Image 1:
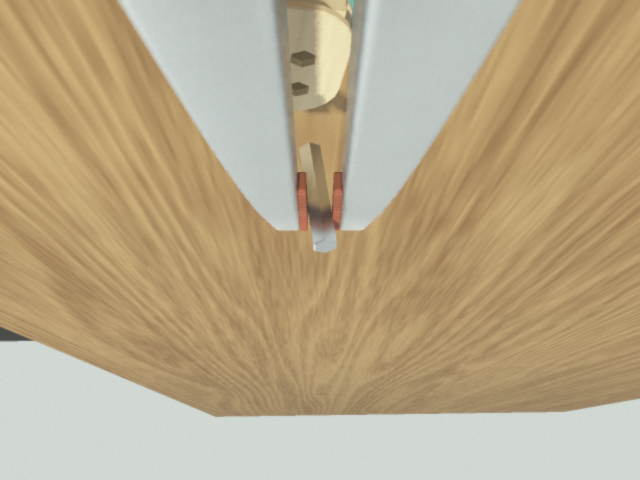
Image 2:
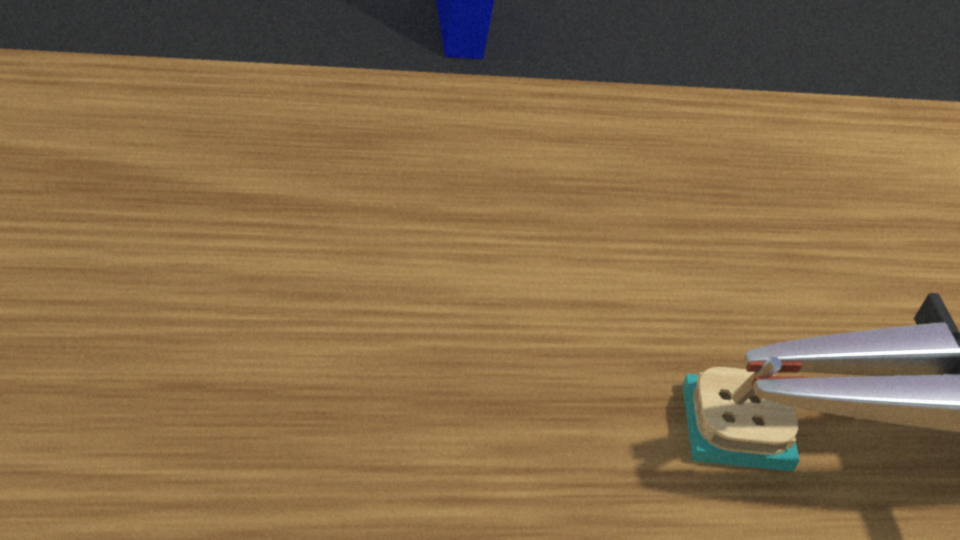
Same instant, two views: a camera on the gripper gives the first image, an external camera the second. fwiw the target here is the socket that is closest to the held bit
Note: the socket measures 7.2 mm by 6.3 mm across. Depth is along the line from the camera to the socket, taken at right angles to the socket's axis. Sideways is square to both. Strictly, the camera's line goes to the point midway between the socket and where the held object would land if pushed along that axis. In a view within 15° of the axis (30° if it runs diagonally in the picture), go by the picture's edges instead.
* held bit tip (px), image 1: [309, 149]
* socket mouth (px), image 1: [297, 89]
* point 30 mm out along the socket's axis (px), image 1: [297, 190]
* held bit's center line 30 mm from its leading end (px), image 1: [324, 243]
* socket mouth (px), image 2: [729, 416]
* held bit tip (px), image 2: [736, 399]
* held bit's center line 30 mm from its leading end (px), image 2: [775, 362]
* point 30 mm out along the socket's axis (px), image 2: [749, 374]
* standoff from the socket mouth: 16.9 mm
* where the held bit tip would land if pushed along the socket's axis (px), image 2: [725, 422]
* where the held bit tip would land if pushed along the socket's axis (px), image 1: [309, 94]
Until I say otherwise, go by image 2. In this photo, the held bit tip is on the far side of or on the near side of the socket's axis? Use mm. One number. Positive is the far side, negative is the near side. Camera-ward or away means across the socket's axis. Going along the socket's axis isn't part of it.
-4.1
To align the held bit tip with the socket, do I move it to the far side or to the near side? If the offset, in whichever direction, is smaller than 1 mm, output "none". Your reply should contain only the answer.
far side
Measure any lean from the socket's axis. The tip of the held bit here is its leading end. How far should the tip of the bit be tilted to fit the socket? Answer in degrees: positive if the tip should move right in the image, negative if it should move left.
+15°
